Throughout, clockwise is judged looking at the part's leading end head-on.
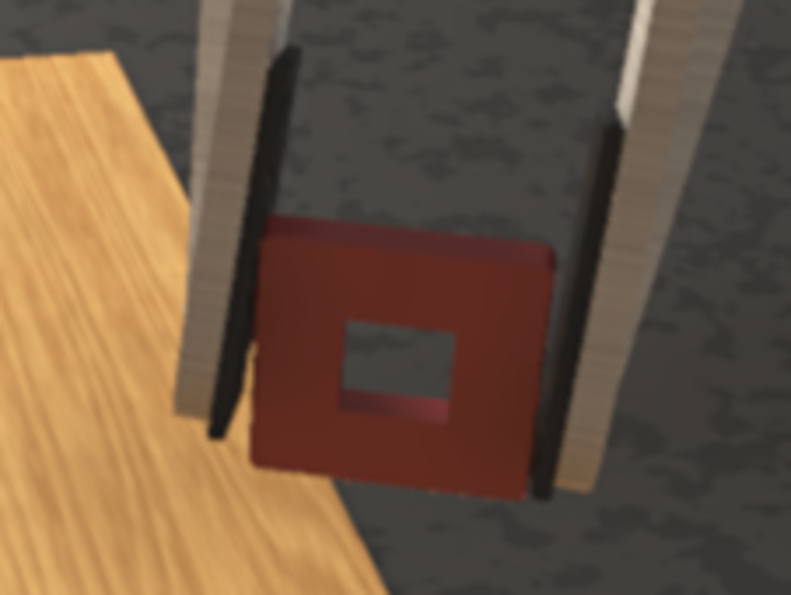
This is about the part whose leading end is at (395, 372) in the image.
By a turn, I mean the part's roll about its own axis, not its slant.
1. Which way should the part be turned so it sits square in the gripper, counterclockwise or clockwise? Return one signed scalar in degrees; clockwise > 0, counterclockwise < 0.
4

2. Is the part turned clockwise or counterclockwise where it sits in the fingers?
counterclockwise
